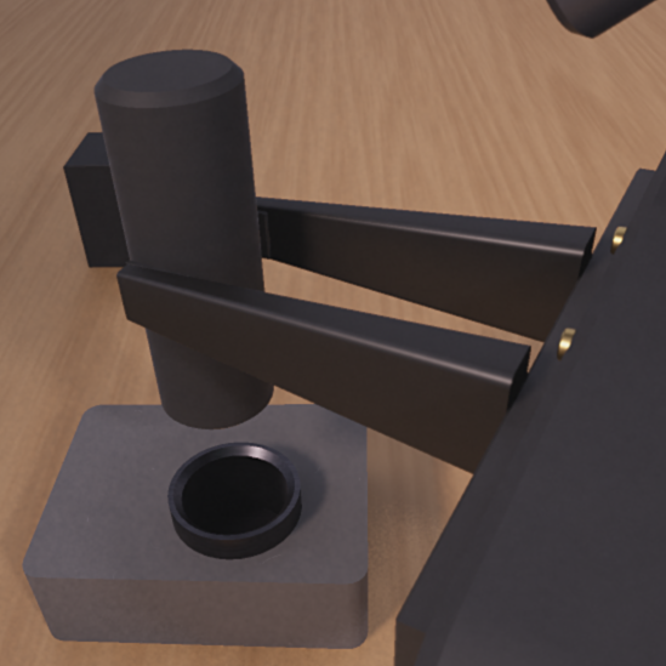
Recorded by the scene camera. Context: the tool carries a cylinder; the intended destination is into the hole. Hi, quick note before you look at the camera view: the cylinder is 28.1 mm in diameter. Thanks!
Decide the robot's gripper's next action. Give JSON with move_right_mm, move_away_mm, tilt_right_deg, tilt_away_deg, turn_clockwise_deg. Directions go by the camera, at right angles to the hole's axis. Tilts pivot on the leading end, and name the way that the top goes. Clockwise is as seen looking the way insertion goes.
{"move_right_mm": 0.4, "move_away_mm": 0.4, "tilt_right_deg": 0, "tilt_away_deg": 0, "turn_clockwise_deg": 0}
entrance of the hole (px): (233, 487)
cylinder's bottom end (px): (218, 396)
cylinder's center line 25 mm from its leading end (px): (205, 313)
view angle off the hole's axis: 44.0°
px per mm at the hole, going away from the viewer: 2.6
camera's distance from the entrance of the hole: 22.0 cm
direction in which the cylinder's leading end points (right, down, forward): [0.07, 0.77, 0.63]
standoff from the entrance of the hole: 33 mm
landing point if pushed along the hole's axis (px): (232, 489)
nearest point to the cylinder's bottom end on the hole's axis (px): (219, 395)
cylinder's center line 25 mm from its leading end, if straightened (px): (205, 313)
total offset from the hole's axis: 1 mm
